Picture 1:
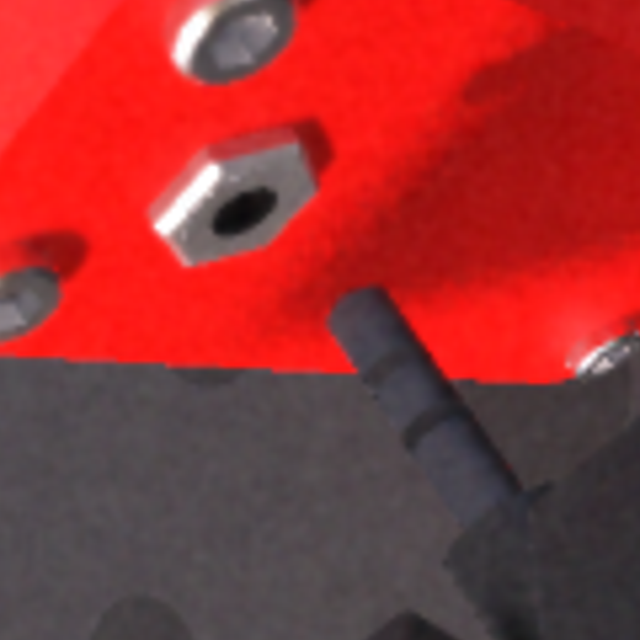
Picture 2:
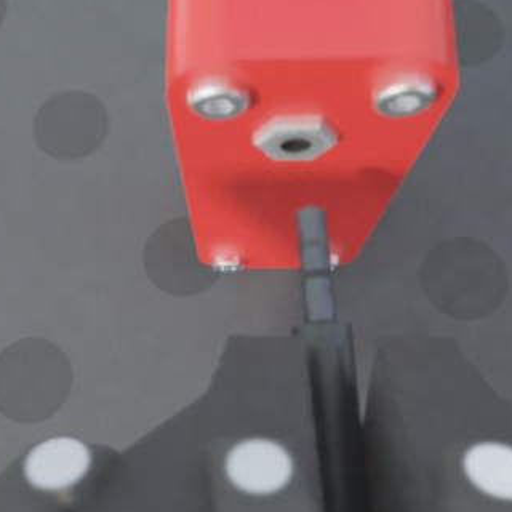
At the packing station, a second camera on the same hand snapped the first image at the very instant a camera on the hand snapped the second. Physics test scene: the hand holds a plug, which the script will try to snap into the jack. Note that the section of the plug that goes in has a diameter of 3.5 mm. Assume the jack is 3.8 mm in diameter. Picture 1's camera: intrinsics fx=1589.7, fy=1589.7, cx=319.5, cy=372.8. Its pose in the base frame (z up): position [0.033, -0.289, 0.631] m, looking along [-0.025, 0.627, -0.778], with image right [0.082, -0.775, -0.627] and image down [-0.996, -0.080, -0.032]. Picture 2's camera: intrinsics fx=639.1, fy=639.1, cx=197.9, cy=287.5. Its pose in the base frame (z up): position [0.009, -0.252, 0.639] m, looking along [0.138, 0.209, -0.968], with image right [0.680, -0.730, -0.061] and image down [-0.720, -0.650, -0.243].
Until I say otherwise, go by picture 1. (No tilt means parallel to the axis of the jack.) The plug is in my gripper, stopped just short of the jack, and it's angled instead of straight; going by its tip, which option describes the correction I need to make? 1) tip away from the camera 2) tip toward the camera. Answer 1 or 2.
2
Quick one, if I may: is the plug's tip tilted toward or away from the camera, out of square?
Away
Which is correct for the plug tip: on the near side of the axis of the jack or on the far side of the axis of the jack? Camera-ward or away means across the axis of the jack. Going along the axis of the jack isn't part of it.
Far side
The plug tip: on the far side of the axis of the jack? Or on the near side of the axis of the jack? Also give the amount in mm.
Far side, 0.7 mm
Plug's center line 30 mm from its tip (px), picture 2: (334, 478)
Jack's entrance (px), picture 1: (244, 211)
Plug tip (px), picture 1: (351, 301)
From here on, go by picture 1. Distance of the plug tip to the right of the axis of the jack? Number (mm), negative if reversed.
2.4
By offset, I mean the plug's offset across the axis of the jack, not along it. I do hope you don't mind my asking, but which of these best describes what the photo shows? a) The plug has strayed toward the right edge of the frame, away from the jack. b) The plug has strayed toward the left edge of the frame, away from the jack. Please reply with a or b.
a
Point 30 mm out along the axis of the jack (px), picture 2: (301, 408)
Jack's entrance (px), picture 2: (295, 145)
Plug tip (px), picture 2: (310, 208)
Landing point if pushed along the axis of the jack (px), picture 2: (308, 152)
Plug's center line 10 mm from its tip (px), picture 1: (459, 458)
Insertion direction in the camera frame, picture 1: [-0.46, -0.79, 0.40]
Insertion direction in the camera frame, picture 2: [0.02, -0.97, 0.24]
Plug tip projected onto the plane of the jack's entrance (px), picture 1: (287, 194)
